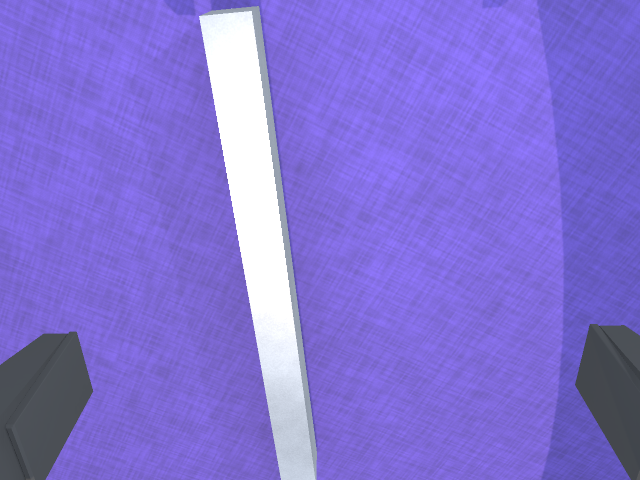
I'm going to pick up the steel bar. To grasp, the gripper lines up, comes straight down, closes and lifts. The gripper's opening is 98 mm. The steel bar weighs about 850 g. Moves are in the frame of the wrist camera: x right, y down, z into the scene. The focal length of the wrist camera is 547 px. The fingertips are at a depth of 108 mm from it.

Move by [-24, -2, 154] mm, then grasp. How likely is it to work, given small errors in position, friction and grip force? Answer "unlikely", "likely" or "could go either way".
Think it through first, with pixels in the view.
Open fingertips: [173, 285] and [377, 282]
Their height above the table: 6 mm
Way in: clear.
The fingers overlap it by 18 mm from their tips.
Width at the pads: 19 mm
Once gripped, the pads press on it head-on.
Weight: about 850 g
Center of mass: [272, 289], 1 mm horizontally from the middle of where it's gripped
The pads can hold that.
Answer: likely

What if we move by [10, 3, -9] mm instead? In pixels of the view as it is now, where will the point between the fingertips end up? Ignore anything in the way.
[385, 383]

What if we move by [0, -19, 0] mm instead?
[331, 262]

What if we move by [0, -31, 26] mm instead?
[329, 207]

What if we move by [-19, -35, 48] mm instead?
[260, 200]

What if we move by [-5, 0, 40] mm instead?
[311, 326]

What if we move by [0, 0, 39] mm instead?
[328, 327]

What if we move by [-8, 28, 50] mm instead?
[299, 417]

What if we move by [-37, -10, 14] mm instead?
[166, 298]
